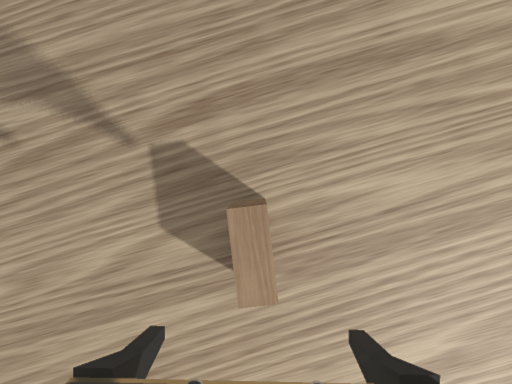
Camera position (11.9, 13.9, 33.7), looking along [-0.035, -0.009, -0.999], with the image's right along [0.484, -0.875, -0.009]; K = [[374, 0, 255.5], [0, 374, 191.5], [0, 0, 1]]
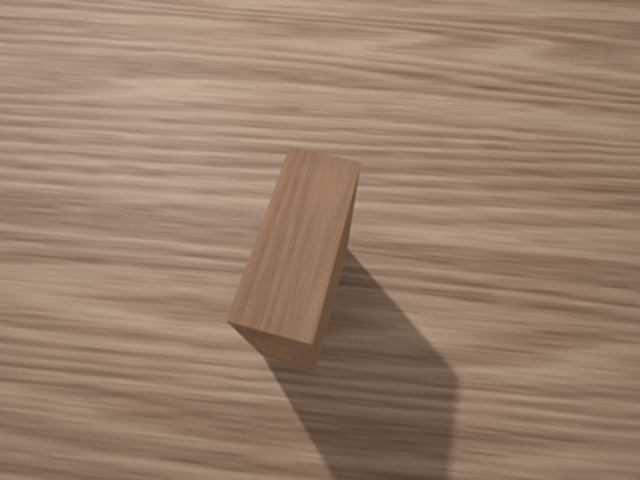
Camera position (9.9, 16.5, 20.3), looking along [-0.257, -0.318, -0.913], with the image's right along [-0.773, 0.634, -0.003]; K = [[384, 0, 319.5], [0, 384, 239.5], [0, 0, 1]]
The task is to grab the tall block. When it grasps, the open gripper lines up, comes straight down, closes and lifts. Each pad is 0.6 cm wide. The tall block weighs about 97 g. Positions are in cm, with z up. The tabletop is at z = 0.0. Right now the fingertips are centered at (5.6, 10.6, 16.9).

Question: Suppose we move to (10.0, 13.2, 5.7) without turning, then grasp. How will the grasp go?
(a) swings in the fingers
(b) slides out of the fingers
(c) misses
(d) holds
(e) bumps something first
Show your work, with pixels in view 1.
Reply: Open fingertips: (199, 203) and (311, 205)
Their height above the table: 5.7 cm
Way in: clear.
The fingers overlap it by 2.6 cm from their tips.
Width at the pads: 2.8 cm
Once gripped, the pads press on it head-on.
Weight: about 97 g
Center of mass: (253, 245), 3.4 cm horizontally from the middle of where it's gripped
The pads can hold that.
Answer: d

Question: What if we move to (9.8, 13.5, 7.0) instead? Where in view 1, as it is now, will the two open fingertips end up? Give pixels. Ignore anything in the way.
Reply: (192, 206) and (309, 208)

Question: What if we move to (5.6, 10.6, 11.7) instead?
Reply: (186, 296) and (327, 299)

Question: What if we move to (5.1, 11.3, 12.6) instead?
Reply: (169, 303) and (316, 306)

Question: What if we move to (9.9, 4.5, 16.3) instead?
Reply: (324, 310) and (503, 314)
